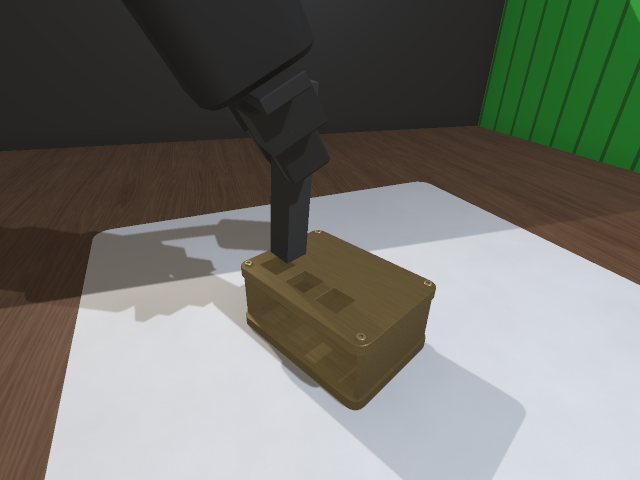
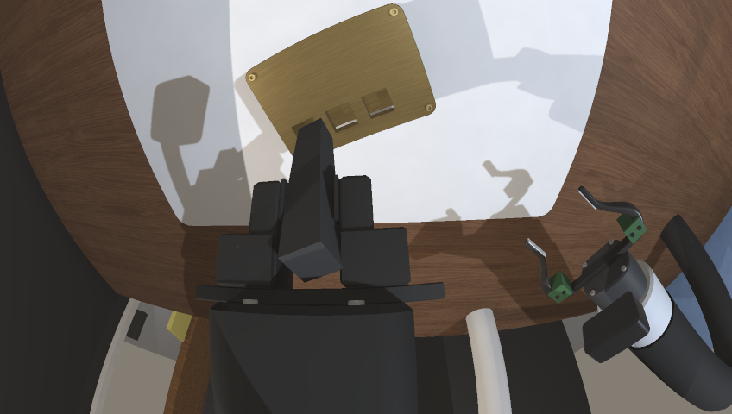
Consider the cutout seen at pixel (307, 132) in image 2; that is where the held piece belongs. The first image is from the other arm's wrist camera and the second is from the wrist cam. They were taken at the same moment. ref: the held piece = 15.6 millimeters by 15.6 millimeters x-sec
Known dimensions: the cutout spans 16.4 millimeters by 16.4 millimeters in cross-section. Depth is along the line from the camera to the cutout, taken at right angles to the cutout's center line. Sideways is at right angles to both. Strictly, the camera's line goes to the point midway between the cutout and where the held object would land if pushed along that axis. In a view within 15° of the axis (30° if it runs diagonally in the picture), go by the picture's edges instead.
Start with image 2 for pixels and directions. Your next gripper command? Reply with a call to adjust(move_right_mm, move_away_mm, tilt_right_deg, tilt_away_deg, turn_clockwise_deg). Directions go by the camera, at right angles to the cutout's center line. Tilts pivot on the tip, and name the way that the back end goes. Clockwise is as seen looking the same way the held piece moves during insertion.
adjust(-5.3, 7.7, -6, 4, 1)

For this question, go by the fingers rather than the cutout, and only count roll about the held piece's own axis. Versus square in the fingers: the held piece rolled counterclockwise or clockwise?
Counterclockwise
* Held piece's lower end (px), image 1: (288, 252)
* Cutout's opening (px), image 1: (277, 264)
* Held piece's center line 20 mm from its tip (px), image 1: (289, 225)
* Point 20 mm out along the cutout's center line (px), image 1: (276, 237)
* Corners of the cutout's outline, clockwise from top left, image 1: (260, 264), (279, 255), (295, 264), (276, 274)
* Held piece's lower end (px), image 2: (315, 133)
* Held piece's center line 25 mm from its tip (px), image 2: (314, 152)
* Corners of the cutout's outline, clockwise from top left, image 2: (291, 127), (312, 117), (323, 137), (302, 146)
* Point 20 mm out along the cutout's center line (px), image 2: (301, 146)
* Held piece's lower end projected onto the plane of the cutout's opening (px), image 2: (318, 125)
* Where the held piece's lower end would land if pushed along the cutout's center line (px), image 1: (288, 269)

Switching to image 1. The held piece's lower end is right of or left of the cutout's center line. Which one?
Right

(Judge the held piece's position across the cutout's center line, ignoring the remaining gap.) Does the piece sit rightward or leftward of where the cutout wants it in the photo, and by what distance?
Rightward, 7 mm
